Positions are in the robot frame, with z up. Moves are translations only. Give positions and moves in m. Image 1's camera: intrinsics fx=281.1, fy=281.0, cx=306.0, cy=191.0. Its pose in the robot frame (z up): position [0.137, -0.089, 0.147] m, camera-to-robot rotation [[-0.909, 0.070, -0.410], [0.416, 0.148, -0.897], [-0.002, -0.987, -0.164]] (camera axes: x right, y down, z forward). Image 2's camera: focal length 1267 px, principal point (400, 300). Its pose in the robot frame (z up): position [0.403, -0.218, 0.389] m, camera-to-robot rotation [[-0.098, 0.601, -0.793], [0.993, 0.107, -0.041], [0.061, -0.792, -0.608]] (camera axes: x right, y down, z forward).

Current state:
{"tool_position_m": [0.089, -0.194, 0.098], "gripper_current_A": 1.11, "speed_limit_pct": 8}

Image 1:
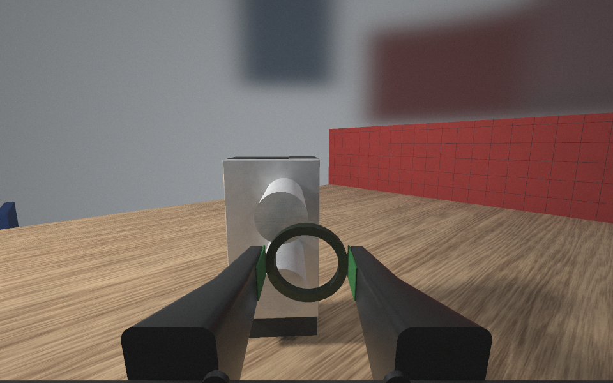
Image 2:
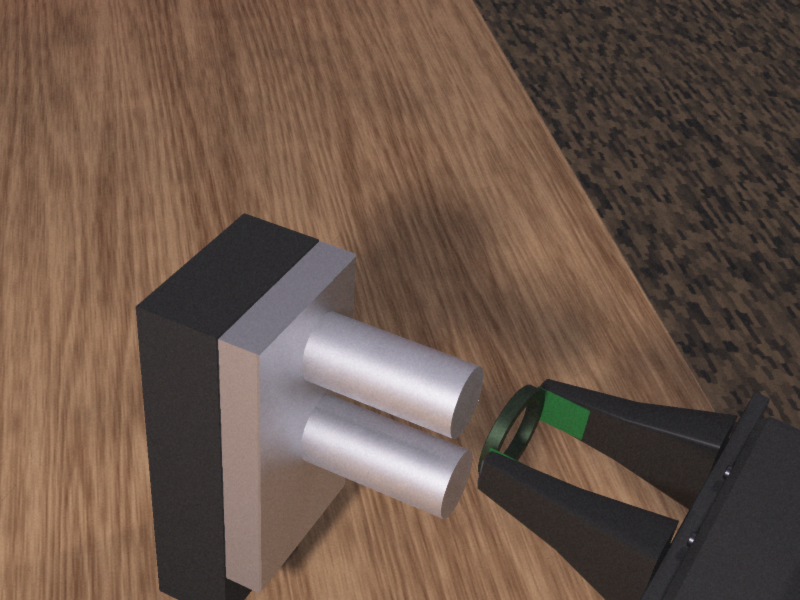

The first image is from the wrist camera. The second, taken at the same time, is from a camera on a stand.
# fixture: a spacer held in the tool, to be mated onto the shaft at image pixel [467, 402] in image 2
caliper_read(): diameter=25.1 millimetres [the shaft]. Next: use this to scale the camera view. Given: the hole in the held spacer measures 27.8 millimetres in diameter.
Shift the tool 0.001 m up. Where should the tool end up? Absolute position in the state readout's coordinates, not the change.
[0.089, -0.194, 0.099]
